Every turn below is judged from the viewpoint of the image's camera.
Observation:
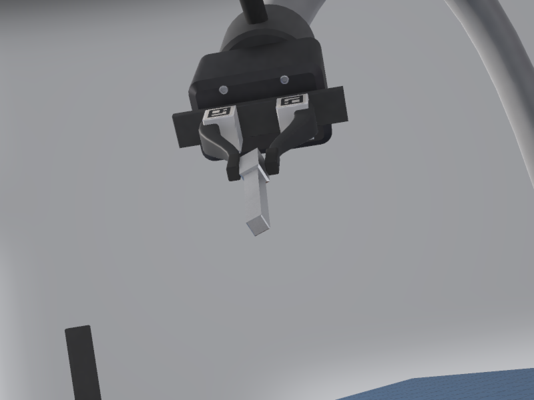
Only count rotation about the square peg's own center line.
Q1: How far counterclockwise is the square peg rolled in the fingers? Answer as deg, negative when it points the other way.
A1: 20
